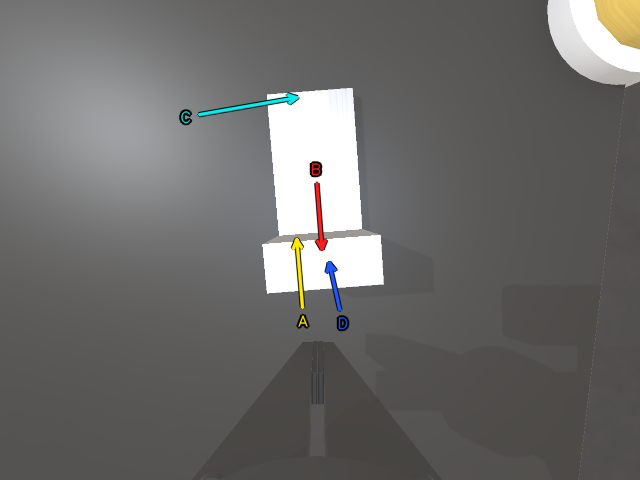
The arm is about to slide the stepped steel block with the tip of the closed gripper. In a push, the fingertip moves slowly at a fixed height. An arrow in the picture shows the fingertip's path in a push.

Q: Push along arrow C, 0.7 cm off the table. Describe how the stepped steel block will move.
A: It slides, and turns clockwise by about 15° (seen from above).
